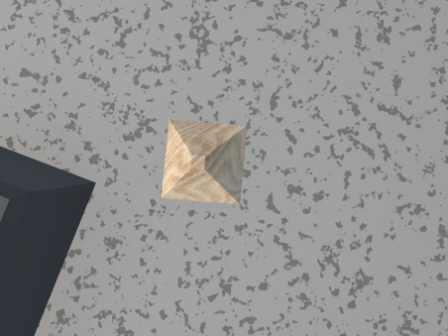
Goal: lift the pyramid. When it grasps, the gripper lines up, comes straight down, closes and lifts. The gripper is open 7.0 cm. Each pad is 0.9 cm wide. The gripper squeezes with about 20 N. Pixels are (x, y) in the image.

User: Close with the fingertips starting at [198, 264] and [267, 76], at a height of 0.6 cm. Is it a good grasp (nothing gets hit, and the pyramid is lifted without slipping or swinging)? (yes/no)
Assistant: no
